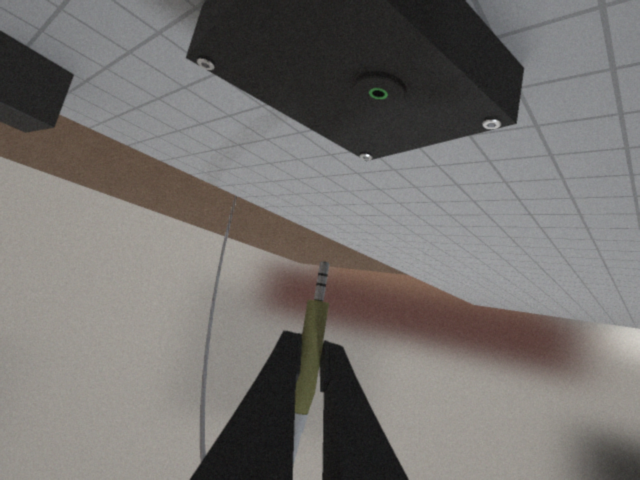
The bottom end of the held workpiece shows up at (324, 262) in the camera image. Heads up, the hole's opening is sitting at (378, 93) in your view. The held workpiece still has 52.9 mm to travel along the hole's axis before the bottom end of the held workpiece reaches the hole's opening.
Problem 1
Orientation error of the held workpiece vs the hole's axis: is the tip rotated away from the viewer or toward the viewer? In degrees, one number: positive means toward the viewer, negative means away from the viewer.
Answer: 1

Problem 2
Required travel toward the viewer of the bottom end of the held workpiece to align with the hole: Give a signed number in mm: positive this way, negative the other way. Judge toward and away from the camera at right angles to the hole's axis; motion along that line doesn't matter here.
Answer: 25.2

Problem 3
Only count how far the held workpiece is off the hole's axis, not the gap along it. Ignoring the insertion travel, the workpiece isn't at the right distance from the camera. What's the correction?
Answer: Bring it closer to the camera.

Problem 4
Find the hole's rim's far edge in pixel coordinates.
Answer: (377, 97)

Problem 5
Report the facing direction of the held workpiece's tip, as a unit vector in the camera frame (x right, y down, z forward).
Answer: [0.16, -0.97, 0.18]

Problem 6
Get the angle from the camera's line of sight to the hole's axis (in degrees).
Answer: 58°

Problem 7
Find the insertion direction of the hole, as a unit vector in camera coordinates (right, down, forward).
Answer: [0.21, -0.96, 0.19]

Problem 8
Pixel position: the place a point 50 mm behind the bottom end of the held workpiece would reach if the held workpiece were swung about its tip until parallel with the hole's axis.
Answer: (293, 407)

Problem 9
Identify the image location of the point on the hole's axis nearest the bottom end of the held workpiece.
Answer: (344, 254)

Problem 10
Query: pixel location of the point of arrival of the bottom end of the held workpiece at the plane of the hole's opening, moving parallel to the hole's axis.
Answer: (354, 127)

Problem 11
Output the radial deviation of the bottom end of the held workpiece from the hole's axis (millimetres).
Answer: 25.8 mm
